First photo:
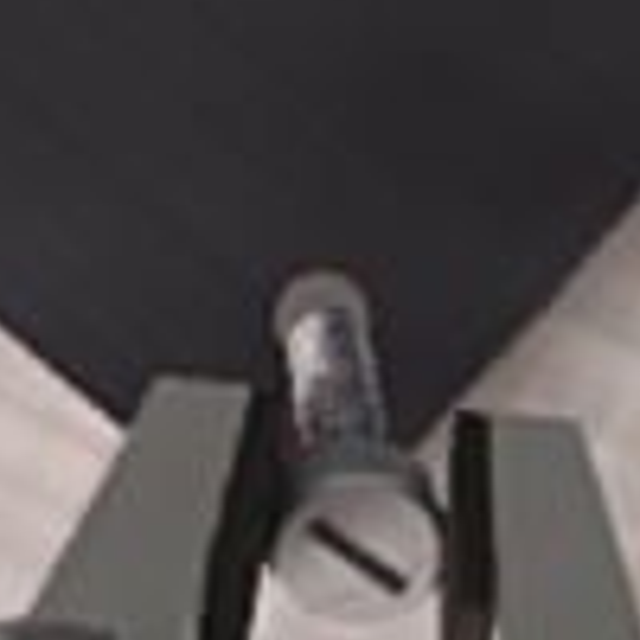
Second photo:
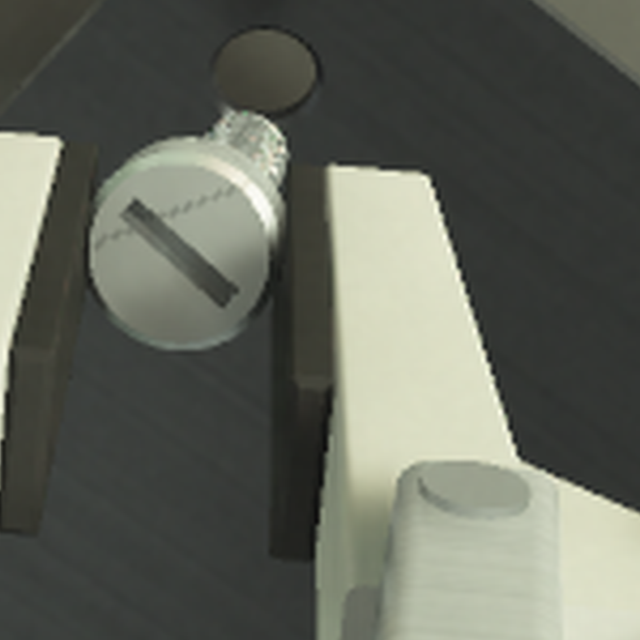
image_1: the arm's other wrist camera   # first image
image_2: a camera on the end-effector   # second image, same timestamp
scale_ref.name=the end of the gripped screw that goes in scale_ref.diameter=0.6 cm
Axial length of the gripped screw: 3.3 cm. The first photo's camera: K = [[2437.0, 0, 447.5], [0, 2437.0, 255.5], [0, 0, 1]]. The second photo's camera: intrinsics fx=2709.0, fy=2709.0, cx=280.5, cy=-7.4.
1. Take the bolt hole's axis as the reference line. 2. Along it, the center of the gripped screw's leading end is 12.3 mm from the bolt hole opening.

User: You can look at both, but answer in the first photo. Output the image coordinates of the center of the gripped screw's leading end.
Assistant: (329, 340)
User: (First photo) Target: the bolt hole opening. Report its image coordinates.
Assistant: (320, 319)
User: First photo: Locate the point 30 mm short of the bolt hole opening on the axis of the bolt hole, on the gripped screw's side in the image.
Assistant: (302, 359)
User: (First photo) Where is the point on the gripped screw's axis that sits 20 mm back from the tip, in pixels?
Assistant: (345, 463)
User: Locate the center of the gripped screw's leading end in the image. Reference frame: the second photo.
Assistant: (245, 155)
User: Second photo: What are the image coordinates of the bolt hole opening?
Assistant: (265, 79)
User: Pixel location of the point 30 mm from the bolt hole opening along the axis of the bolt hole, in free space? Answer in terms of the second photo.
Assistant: (256, 300)
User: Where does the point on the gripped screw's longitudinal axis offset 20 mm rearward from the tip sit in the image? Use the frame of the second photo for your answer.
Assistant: (207, 210)
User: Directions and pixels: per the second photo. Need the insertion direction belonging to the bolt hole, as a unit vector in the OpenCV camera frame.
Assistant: [0.01, -0.43, 0.90]
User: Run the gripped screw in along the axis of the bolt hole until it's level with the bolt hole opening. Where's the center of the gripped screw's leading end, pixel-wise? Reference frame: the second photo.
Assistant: (249, 73)
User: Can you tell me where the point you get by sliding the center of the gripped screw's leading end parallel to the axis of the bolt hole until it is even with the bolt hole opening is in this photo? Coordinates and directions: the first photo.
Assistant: (335, 325)
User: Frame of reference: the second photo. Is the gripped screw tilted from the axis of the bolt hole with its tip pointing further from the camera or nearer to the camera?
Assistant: further
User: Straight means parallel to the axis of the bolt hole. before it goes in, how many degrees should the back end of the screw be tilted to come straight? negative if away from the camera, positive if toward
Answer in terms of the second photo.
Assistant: -19°
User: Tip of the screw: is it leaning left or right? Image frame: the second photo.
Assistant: Right.
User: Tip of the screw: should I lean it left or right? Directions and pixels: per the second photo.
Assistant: Left.
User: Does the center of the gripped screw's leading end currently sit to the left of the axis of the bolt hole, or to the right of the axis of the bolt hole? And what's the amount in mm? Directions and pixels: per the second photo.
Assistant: 1.2 mm left
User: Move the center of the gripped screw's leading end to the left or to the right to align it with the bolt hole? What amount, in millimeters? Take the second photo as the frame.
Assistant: 1.2 mm right
